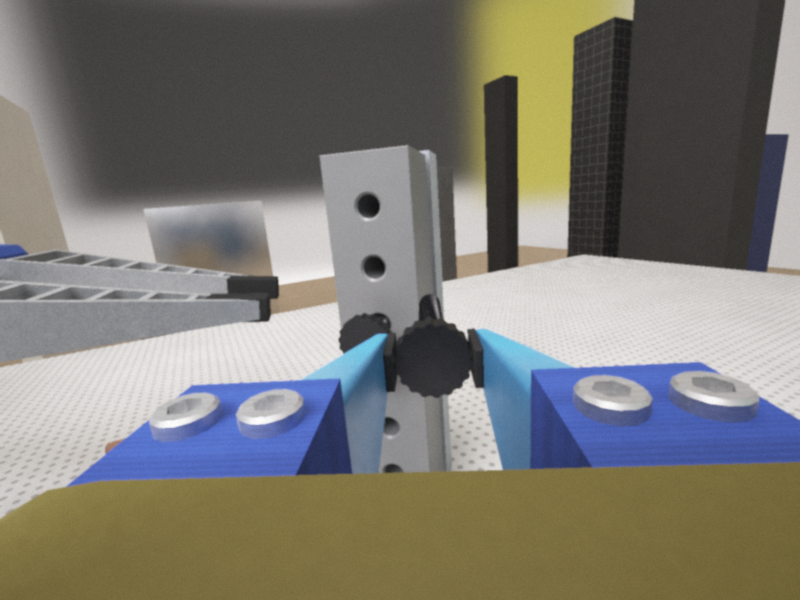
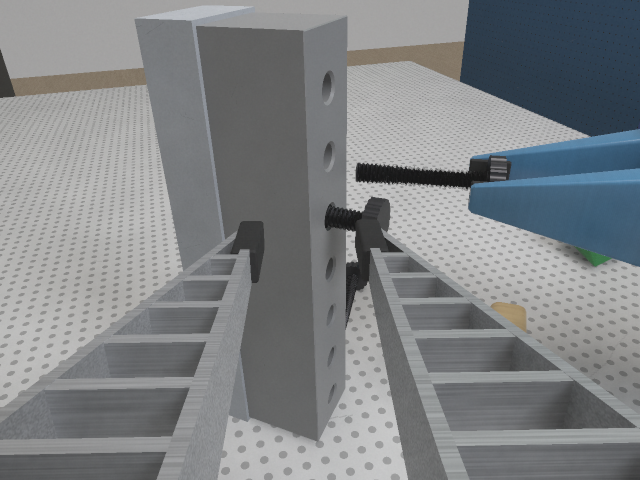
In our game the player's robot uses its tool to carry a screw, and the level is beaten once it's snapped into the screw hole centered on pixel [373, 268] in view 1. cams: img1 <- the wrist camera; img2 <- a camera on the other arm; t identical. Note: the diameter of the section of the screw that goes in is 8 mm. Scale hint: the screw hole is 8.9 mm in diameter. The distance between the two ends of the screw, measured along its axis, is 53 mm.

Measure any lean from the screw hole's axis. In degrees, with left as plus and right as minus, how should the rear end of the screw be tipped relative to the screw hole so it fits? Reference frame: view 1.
+9.8°

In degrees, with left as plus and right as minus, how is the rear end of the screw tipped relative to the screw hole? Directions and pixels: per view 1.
-9.8°

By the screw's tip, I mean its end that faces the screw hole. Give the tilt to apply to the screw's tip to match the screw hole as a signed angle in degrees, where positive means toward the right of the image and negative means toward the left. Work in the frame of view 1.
+9.8°

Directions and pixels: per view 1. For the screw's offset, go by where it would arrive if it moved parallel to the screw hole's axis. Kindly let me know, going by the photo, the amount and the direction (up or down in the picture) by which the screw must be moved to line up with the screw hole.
Up, 12 mm

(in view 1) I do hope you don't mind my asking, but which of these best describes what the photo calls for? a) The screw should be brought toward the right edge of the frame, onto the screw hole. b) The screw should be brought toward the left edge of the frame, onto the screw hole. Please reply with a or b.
b

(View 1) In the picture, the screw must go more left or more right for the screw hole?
More left

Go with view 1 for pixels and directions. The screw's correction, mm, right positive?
-22 mm
